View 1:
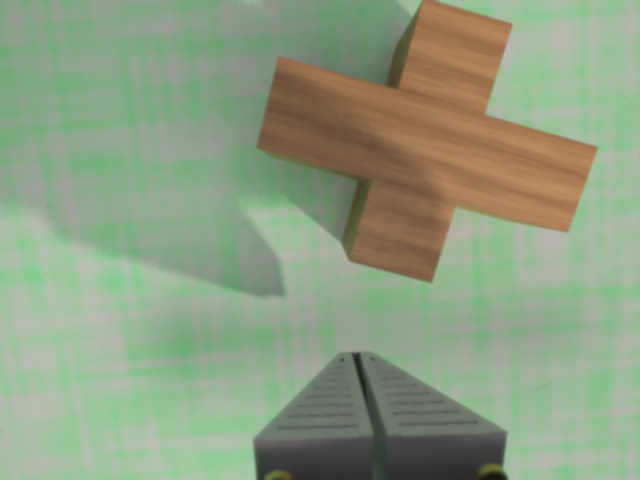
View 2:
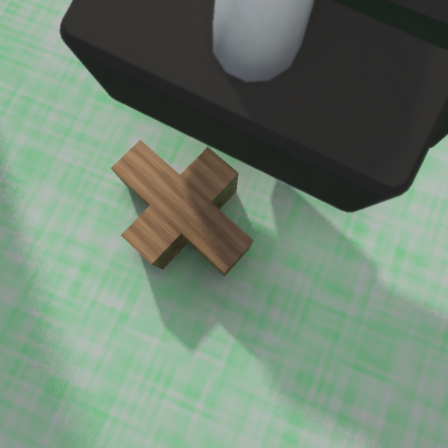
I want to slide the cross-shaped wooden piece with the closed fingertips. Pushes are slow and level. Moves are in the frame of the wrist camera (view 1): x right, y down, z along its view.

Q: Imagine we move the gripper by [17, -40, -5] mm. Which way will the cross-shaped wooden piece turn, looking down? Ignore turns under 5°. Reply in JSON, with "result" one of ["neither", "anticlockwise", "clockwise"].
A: {"result": "anticlockwise"}
